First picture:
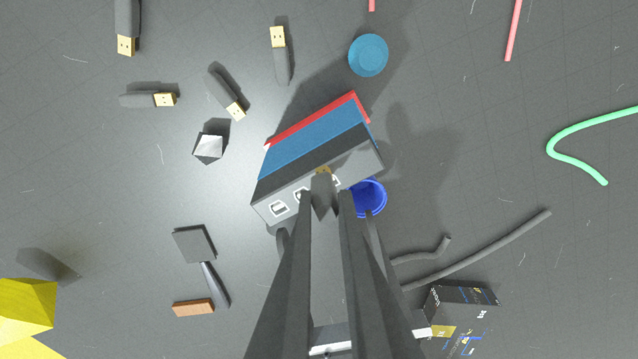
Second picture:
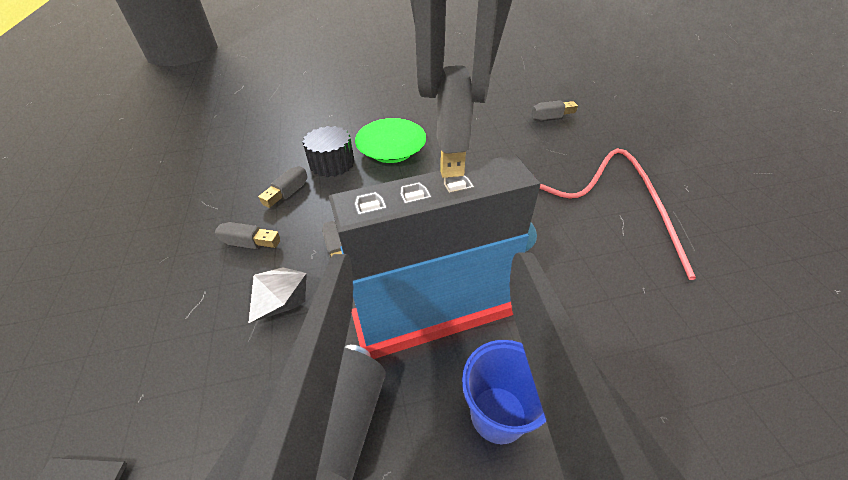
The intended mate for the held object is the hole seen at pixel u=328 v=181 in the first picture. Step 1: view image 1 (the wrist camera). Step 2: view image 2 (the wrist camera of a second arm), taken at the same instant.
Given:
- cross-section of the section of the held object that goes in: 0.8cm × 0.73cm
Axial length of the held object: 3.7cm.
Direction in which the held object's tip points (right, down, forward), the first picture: [-0.01, -0.49, 0.87]
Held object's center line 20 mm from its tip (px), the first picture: (324, 192)
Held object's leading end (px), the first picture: (323, 172)
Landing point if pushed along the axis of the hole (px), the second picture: (451, 171)
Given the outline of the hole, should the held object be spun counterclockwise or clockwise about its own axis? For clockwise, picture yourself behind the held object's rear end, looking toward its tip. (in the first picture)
Counterclockwise
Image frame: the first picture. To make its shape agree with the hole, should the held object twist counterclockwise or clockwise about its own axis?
Counterclockwise
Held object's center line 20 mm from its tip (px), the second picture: (453, 122)
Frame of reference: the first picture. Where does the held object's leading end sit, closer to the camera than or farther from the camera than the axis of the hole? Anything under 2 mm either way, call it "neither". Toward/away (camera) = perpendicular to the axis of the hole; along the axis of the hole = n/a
Closer
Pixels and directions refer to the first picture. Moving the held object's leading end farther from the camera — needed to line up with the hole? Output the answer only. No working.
Yes
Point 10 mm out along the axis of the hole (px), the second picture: (458, 159)
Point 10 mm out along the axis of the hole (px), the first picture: (329, 191)
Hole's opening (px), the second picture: (456, 182)
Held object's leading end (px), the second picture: (451, 171)
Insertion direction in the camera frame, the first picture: [-0.01, -0.50, 0.87]
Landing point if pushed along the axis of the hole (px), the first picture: (323, 171)
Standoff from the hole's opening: 0.2 mm
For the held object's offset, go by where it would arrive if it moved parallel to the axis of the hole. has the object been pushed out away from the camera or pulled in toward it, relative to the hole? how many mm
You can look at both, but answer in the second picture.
pushed out away from the camera, 6.1 mm
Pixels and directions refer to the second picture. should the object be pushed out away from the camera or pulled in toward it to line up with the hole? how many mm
pulled in toward the camera, 6.1 mm
